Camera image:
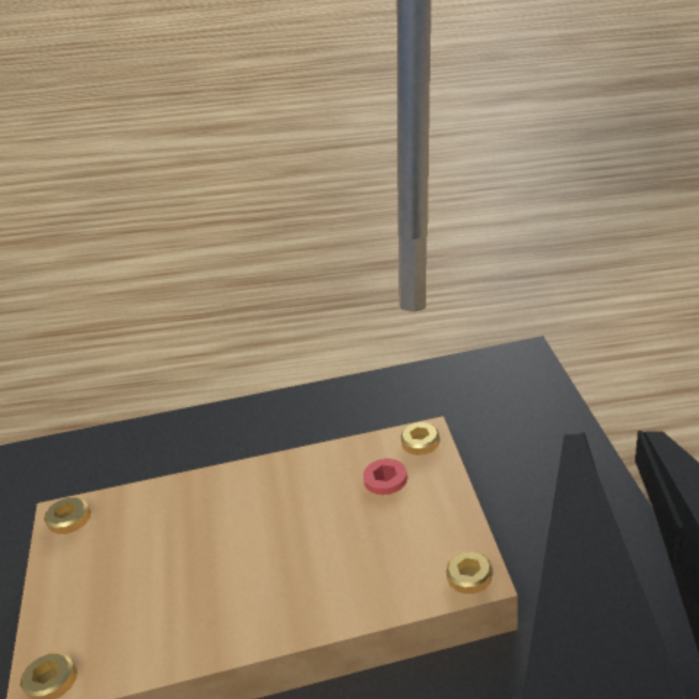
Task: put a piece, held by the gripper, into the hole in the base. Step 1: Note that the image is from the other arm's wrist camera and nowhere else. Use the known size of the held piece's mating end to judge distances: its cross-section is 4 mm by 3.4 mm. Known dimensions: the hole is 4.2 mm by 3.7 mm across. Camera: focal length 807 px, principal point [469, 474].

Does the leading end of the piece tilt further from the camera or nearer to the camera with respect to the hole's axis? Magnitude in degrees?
Nearer, 11°
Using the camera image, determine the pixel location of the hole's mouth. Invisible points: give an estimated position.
[384, 473]
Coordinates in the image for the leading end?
[412, 307]
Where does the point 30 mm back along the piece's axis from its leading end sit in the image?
[413, 65]
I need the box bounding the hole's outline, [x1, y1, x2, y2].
[372, 465, 396, 481]
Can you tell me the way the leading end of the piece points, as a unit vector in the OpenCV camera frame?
[-0.04, 0.85, 0.53]
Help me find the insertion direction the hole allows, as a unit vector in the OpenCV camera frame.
[0.05, 0.72, 0.69]
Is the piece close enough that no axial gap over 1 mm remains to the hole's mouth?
No
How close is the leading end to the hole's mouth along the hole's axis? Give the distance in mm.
30 mm
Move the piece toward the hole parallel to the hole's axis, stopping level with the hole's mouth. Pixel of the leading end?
[429, 468]
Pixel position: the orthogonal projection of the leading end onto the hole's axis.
[358, 312]
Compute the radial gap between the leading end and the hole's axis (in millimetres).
7 mm
